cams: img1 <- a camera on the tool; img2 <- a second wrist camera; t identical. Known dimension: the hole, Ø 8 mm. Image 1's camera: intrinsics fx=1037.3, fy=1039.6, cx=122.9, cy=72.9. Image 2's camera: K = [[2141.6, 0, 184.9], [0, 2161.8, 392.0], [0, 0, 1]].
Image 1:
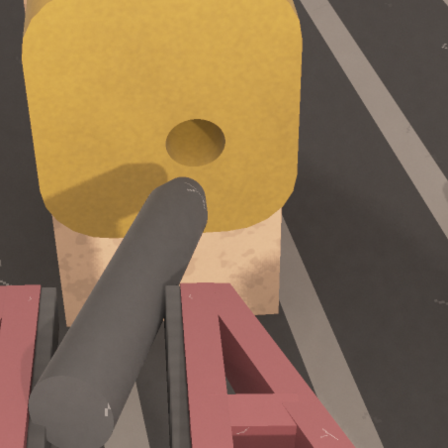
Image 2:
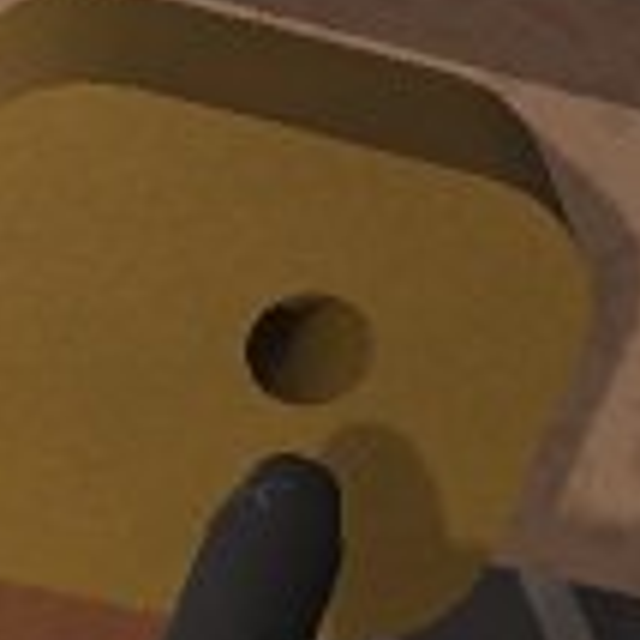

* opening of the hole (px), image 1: [195, 143]
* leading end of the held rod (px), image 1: [184, 196]
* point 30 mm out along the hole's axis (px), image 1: [218, 311]
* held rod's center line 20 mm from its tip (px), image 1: [142, 277]
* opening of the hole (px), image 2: [310, 350]
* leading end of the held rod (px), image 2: [297, 486]
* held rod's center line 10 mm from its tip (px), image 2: [248, 617]
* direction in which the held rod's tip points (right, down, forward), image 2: [0.30, -0.66, 0.69]
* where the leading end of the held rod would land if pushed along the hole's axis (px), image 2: [283, 377]
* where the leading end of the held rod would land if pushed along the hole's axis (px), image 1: [178, 137]

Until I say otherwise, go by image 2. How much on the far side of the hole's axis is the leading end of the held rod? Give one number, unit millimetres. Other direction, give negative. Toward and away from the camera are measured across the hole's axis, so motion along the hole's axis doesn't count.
+1.6

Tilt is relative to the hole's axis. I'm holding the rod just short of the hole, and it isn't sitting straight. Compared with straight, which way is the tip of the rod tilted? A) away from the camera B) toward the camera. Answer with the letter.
B

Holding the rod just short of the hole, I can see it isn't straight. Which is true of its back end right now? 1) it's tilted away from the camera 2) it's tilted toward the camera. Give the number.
1

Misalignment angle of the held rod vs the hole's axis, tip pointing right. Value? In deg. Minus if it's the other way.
+21
